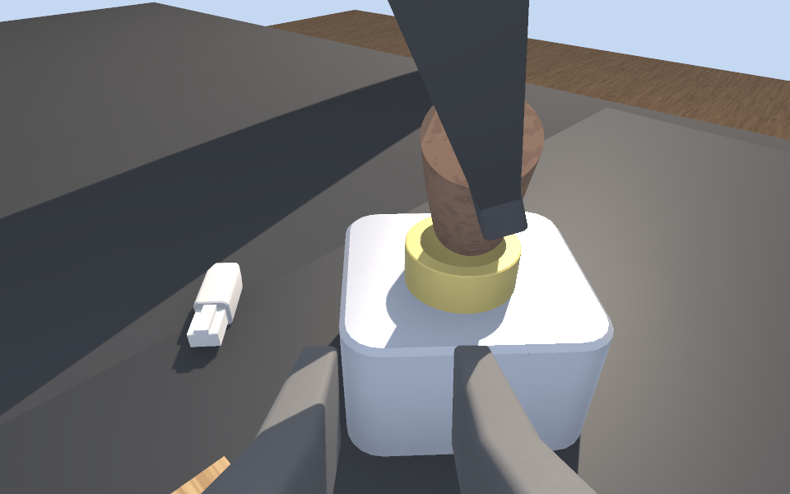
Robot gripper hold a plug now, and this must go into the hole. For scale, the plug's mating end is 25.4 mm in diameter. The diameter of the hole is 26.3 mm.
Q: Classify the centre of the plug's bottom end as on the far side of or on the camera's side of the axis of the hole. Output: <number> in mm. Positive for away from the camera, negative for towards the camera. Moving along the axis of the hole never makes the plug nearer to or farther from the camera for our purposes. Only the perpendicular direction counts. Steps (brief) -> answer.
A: Tip at x=469, y=221, hole at x=462, y=241
Gap along the axis ≈ 7.1 mm
Pushed straight in, it lands at x=467, y=241
Its miss has a component of 0.5 px away from the camera
Scale that way ≈ 1.79 px/mm
Offset = 0.5 / 1.79 = 0.3 mm
=> 0.3

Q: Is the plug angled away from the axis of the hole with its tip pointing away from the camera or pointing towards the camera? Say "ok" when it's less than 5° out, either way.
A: away

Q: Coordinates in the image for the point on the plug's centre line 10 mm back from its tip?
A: x=471, y=206

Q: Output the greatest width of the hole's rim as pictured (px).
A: 86 px

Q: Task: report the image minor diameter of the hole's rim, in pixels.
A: 47 px

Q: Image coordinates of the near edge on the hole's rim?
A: x=460, y=266

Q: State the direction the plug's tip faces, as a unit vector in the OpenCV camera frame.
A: [0.08, 0.39, 0.92]

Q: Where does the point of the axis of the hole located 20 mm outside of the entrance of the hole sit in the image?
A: x=468, y=182

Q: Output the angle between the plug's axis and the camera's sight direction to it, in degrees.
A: 26°
